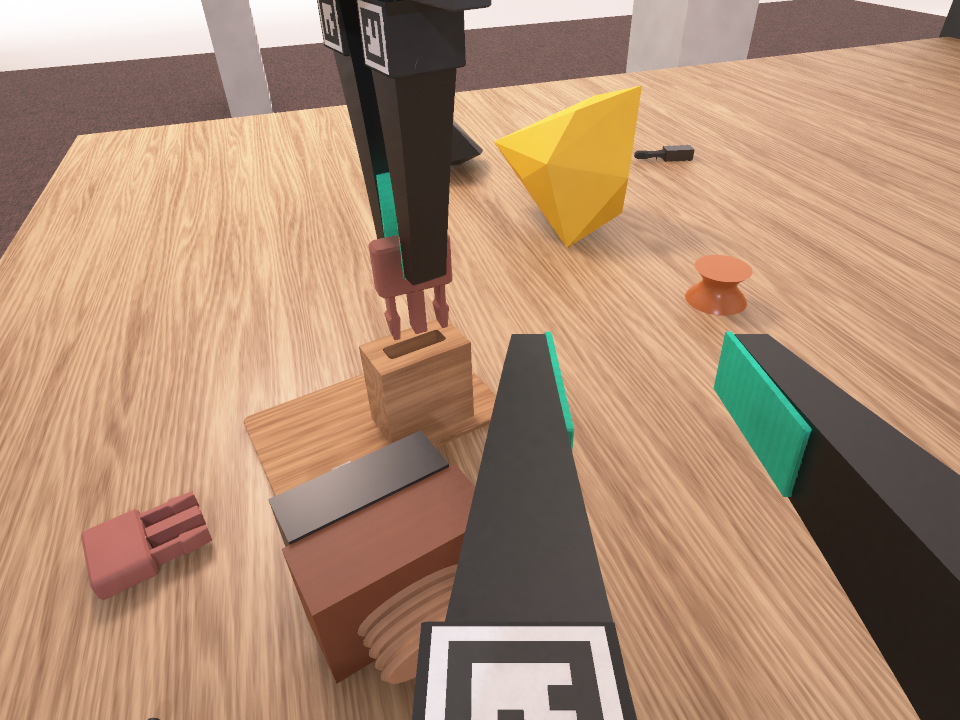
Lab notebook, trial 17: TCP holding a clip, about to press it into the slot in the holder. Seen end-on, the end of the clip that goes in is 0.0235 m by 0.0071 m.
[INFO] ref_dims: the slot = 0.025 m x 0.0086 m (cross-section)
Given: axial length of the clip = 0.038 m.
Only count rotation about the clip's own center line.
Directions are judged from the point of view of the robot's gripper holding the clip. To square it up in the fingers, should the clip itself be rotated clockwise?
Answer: No
